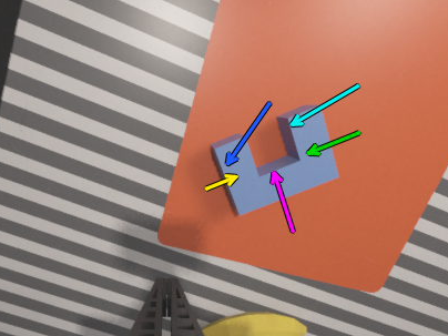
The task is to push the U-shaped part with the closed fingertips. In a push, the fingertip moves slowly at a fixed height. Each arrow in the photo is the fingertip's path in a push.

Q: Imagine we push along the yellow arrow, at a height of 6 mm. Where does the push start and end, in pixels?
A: From (206, 188) to (235, 176)

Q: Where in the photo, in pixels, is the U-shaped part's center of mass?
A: (273, 164)

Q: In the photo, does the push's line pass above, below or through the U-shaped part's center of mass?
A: Through it

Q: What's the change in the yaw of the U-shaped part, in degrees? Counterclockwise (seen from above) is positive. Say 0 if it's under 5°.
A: 0
